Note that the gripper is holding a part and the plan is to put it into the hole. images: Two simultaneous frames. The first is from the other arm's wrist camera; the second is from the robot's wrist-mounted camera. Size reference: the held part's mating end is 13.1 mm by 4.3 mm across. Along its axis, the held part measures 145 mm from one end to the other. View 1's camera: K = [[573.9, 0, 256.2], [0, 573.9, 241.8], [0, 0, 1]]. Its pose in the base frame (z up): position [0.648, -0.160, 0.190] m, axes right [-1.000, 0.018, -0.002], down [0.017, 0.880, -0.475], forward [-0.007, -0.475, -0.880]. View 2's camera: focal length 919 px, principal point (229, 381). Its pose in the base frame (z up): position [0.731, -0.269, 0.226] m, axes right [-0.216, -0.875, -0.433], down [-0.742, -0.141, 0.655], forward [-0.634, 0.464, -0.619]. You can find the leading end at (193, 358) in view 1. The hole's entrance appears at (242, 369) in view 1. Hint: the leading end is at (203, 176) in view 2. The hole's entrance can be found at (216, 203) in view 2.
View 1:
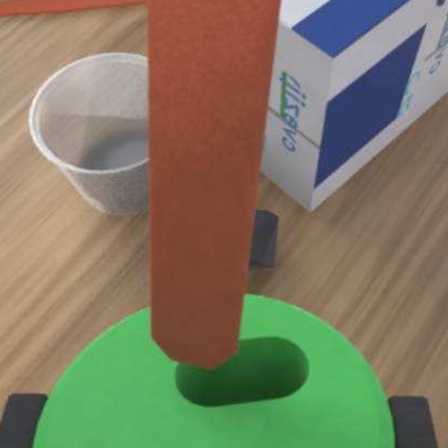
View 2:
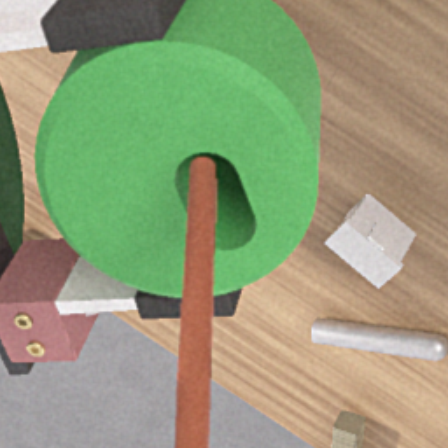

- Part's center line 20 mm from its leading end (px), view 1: (199, 254)
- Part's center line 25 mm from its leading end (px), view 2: (199, 270)
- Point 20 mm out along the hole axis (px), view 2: (203, 265)
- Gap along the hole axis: 3.1 mm
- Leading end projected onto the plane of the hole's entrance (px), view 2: (205, 167)
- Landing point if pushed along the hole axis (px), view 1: (194, 371)
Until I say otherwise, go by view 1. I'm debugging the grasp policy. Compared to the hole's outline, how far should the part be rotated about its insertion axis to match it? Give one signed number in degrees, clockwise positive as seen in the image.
-20°
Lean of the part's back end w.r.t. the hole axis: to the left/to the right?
Right
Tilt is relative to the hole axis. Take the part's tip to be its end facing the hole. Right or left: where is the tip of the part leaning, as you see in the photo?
left
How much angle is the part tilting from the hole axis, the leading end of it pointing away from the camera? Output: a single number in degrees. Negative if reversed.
-3
